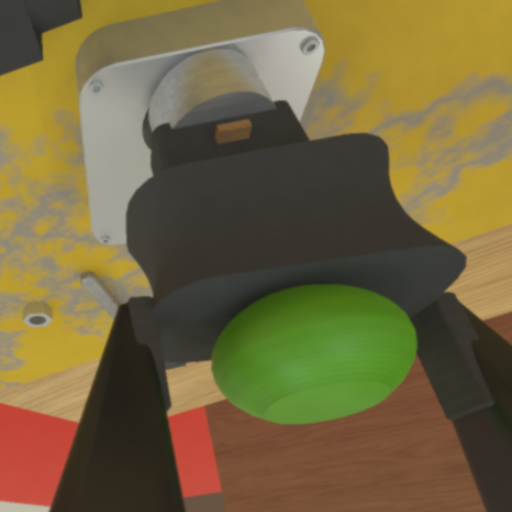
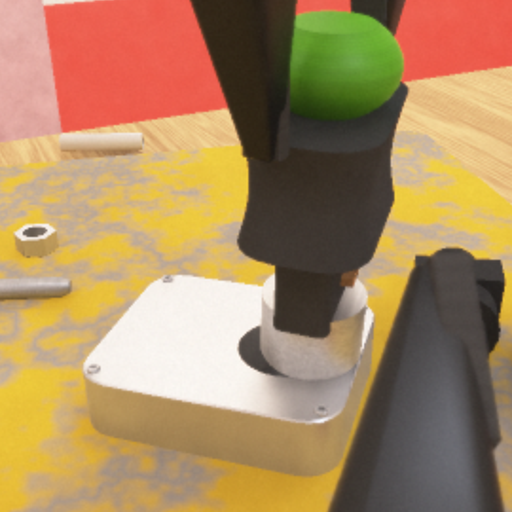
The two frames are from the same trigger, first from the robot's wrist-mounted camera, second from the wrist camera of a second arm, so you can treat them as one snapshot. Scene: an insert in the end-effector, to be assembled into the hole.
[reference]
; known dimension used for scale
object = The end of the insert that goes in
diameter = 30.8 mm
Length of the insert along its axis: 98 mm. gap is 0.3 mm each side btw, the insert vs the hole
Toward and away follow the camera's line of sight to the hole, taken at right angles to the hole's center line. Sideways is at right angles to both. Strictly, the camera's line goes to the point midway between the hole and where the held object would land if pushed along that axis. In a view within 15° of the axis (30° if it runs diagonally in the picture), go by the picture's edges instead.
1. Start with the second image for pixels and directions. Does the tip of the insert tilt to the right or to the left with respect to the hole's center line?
Left
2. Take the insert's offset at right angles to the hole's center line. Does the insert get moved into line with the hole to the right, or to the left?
left
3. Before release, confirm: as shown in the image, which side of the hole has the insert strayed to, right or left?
Right
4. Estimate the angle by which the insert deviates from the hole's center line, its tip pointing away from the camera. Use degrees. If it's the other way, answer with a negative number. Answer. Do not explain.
3
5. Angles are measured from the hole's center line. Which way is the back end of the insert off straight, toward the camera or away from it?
Toward the camera, by 3°.
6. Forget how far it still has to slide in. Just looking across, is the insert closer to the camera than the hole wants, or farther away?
closer
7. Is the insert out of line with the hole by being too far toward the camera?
Yes
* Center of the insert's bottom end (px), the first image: (200, 99)
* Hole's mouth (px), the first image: (192, 119)
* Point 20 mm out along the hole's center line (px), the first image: (205, 164)
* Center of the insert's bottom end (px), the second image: (310, 350)
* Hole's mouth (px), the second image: (287, 347)
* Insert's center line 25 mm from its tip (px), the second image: (315, 281)
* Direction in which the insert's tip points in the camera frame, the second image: [-0.01, 0.82, 0.57]
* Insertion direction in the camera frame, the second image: [0.02, 0.85, 0.52]
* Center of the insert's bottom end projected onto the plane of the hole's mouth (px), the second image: (310, 353)
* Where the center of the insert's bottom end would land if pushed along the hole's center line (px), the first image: (199, 97)
